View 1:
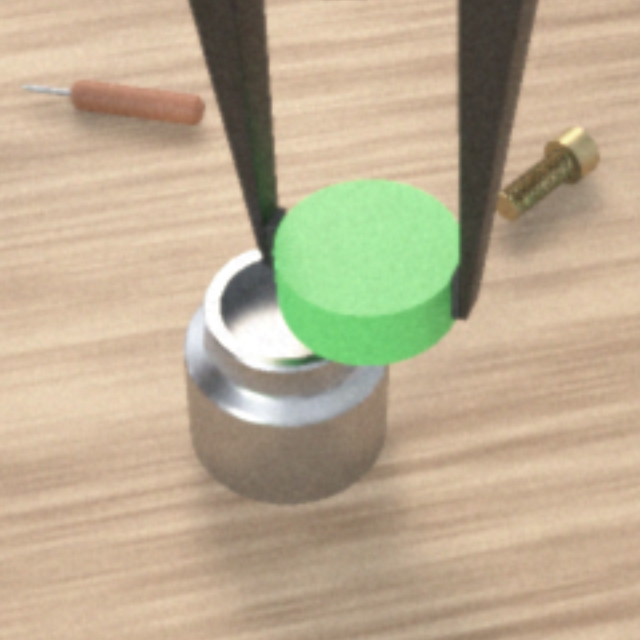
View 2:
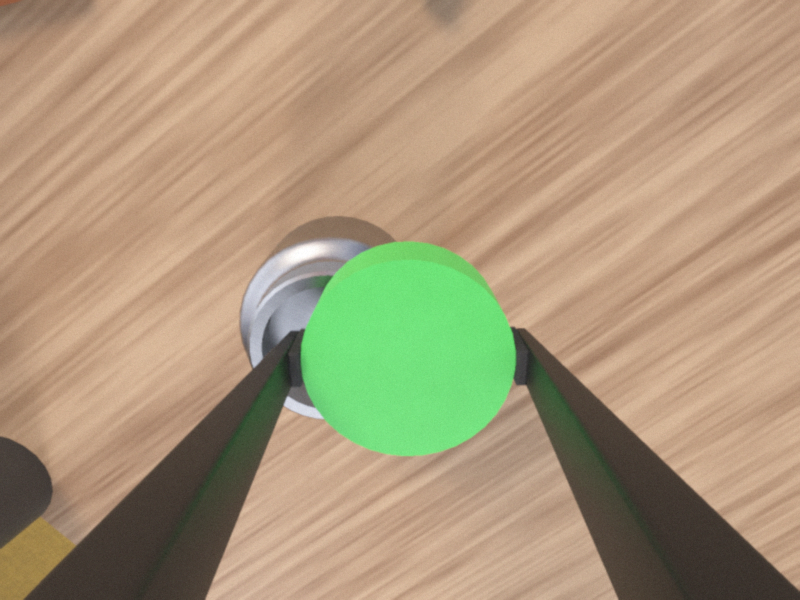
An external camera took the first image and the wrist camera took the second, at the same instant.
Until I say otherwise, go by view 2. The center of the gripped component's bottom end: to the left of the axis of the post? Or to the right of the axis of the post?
Right

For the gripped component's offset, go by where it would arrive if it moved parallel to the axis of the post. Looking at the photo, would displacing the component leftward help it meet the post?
Yes

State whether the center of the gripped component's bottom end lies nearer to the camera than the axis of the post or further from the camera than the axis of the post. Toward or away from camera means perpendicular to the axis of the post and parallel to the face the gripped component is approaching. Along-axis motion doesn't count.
Nearer

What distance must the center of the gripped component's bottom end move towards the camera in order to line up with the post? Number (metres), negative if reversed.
-0.008
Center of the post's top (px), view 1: (286, 304)
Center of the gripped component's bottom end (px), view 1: (370, 297)
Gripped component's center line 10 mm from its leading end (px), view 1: (369, 270)
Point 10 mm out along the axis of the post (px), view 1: (286, 279)
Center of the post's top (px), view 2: (329, 350)
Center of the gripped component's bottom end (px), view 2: (407, 332)
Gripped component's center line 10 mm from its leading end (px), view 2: (407, 348)
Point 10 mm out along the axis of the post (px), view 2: (326, 367)
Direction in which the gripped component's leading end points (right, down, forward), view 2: [0.01, -0.31, 0.95]
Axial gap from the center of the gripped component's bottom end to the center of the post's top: 0.005 m
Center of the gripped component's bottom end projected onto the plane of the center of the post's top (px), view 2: (406, 325)
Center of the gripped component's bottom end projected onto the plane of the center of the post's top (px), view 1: (369, 310)

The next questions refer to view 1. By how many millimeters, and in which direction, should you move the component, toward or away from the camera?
2 mm away from the camera

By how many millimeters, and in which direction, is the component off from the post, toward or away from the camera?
2 mm toward the camera
